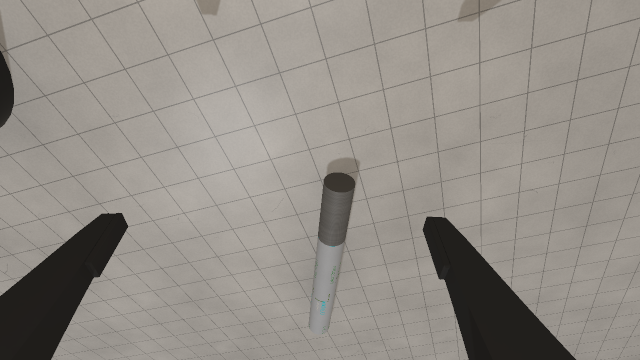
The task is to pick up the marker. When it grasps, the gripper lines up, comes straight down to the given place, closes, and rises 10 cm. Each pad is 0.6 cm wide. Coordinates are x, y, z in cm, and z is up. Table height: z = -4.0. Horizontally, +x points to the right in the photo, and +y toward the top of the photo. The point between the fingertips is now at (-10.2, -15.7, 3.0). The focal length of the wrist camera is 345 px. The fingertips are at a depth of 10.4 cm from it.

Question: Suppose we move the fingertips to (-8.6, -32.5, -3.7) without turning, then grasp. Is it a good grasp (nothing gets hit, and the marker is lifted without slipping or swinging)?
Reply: Yes

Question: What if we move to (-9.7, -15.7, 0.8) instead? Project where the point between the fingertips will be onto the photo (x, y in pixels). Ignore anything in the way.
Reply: (296, 176)

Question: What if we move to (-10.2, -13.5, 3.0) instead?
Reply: (270, 161)

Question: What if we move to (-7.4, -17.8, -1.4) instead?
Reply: (353, 181)

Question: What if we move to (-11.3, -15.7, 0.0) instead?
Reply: (252, 163)

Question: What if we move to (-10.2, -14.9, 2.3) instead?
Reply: (276, 184)

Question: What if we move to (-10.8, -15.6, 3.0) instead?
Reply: (256, 217)
